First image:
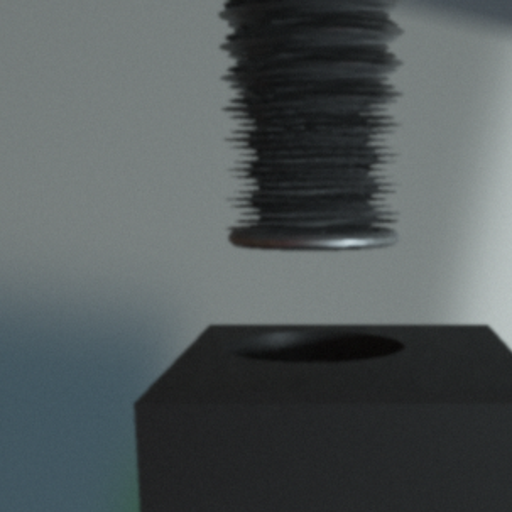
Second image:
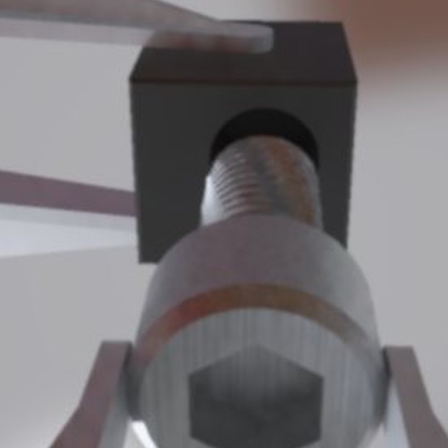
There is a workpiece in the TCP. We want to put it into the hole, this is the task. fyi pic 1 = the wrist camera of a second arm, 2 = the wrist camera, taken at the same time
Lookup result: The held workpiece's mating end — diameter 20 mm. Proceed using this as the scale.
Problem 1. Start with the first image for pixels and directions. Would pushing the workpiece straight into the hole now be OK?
Yes. It's lined up and straight, so slide it straight in.
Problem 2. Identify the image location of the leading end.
x=314, y=244
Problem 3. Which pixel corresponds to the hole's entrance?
x=314, y=345
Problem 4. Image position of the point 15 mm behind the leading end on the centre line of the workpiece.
x=312, y=104
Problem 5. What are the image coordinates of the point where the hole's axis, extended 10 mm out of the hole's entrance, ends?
x=313, y=258
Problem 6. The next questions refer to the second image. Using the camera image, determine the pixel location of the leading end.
x=262, y=186
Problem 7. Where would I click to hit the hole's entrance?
x=264, y=160
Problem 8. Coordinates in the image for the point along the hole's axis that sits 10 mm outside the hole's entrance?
x=263, y=182
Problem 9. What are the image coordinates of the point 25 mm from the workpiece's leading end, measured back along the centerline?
x=260, y=252
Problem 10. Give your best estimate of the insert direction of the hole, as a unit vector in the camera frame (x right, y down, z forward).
[0.02, -0.46, 0.89]
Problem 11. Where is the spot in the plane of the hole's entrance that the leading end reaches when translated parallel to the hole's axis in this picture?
x=262, y=161
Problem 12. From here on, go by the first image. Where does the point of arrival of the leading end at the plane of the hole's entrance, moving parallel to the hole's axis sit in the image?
x=315, y=346
